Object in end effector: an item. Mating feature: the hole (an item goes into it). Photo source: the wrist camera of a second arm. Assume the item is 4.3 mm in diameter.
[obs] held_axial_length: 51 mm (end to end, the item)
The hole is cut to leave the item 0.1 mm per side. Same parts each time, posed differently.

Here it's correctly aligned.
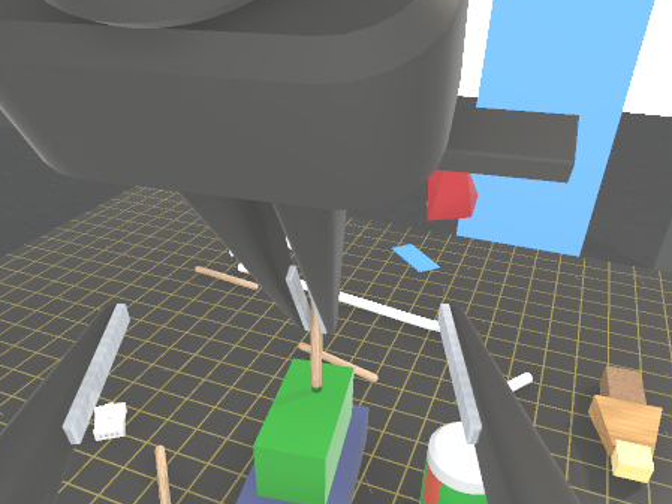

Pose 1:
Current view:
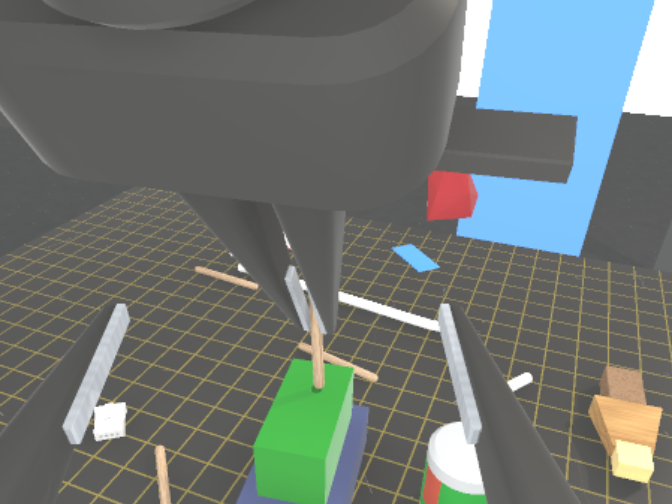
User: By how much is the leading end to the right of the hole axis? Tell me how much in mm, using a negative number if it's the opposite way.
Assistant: 1.1
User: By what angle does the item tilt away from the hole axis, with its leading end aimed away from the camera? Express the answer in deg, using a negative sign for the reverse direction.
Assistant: -1
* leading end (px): (319, 387)
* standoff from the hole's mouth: 1.1 mm

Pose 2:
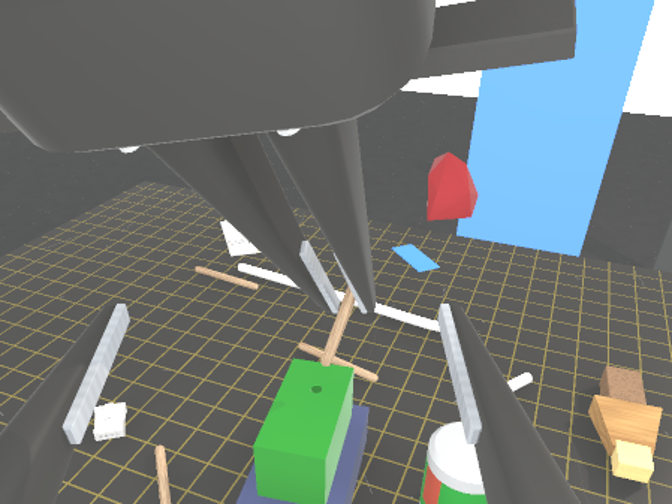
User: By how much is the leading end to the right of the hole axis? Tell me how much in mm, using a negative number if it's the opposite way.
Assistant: 3.2
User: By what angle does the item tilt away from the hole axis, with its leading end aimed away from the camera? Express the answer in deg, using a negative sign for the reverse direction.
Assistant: 5
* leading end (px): (324, 364)
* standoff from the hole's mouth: 12.1 mm

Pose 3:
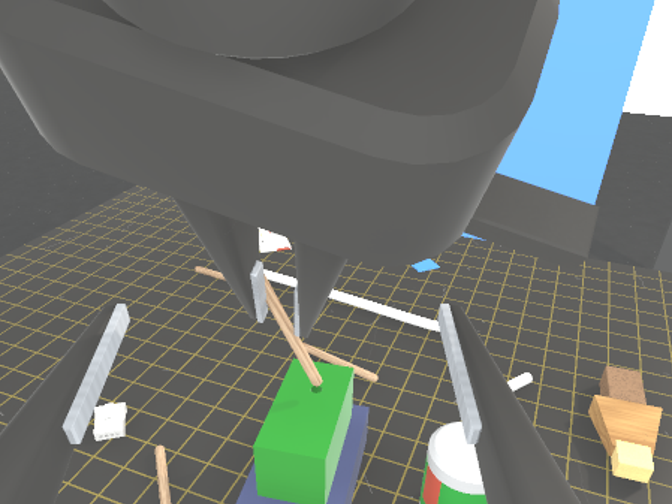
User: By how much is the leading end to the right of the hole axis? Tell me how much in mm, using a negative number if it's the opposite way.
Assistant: 1.0
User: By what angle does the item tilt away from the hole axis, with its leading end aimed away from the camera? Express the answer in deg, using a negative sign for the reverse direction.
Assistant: -2
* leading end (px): (318, 384)
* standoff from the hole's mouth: 5.6 mm

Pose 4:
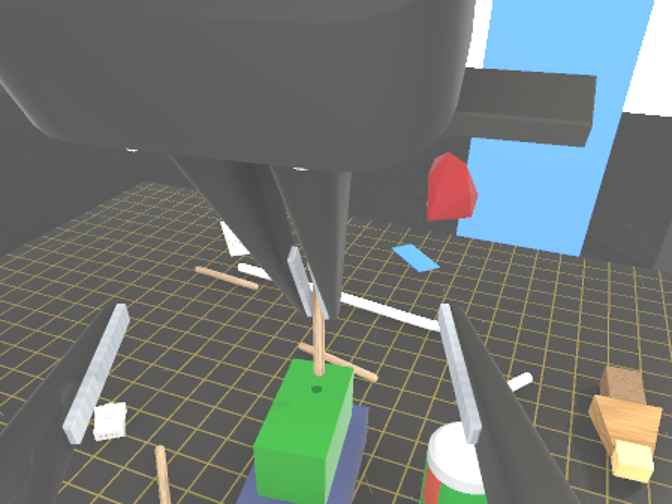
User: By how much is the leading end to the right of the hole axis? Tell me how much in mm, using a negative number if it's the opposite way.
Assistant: 1.1
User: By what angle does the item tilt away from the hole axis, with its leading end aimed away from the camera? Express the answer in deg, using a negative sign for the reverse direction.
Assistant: 0
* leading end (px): (319, 374)
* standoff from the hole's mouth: 8.5 mm
